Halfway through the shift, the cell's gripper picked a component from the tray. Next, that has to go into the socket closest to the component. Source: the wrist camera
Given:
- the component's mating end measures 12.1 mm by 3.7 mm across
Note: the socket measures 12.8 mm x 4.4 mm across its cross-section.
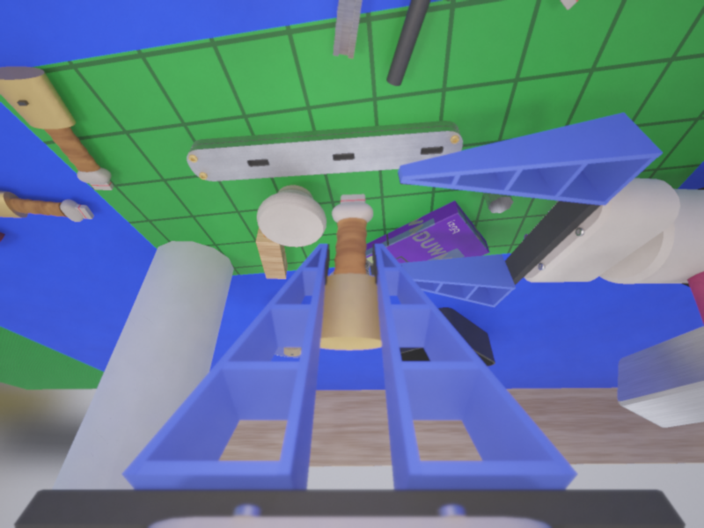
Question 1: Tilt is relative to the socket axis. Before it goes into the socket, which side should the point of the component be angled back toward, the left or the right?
It should be angled back toward the left.
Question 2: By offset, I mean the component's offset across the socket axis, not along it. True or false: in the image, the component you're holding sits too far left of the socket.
False
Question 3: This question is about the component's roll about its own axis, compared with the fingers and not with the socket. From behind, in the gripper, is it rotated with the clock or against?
against
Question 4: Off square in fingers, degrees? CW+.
-5.4°
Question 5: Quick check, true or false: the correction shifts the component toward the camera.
False
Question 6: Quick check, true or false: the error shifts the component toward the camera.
True
